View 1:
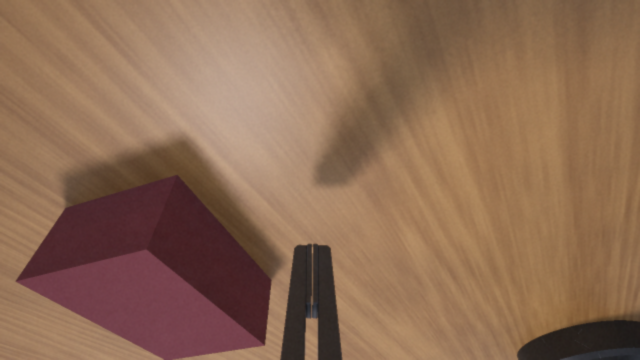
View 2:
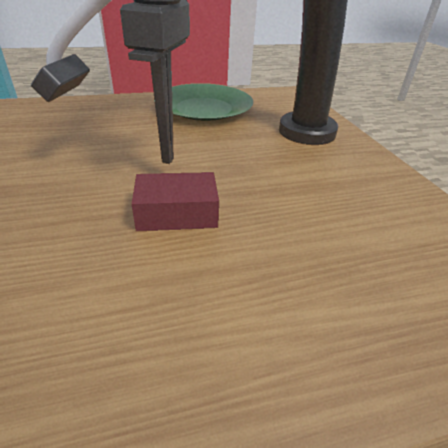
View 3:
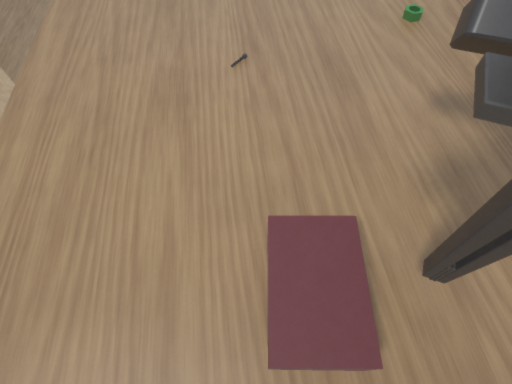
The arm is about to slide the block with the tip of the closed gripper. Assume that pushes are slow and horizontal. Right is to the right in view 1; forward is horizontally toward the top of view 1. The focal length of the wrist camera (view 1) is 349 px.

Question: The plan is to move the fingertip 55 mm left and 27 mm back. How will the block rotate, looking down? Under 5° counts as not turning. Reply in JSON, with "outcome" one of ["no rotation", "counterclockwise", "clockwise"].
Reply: {"outcome": "no rotation"}

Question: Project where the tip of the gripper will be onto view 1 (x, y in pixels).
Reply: [181, 289]

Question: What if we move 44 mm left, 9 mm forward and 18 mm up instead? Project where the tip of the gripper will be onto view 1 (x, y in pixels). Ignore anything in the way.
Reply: [167, 284]

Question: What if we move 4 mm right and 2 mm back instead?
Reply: [322, 254]

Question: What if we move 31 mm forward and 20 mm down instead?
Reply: [311, 149]

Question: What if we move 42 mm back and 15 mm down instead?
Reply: [314, 275]

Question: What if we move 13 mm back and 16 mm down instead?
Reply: [313, 236]

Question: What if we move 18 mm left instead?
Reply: [263, 252]
